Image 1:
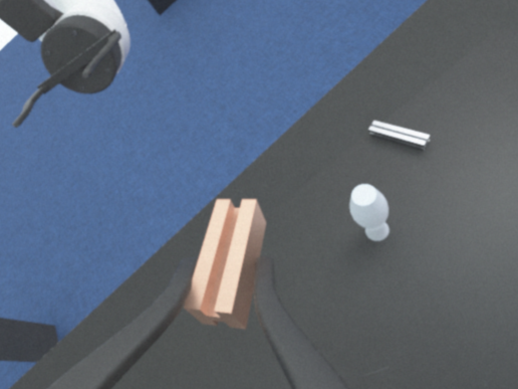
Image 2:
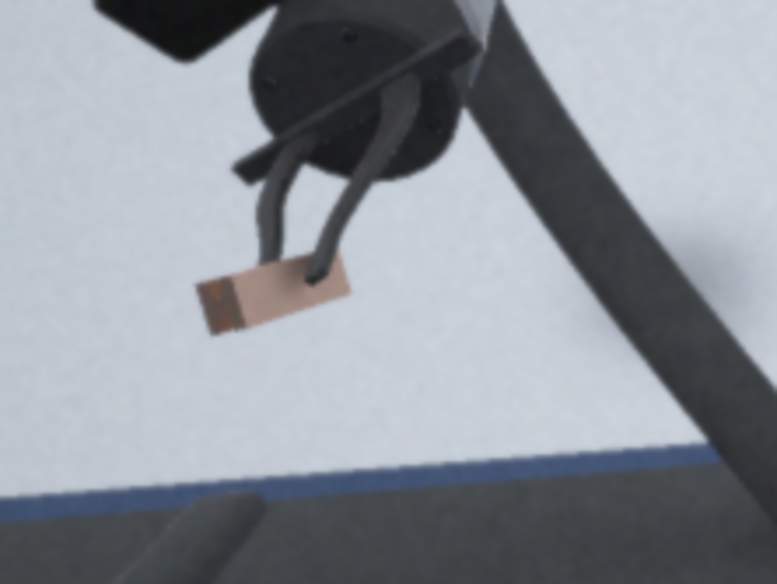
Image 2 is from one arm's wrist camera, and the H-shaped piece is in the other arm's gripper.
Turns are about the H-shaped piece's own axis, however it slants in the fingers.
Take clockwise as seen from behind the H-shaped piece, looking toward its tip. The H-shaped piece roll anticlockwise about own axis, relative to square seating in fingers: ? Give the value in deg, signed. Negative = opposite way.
13

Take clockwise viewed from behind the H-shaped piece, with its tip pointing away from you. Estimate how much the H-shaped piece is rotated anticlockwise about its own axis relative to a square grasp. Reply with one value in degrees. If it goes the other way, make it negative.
13
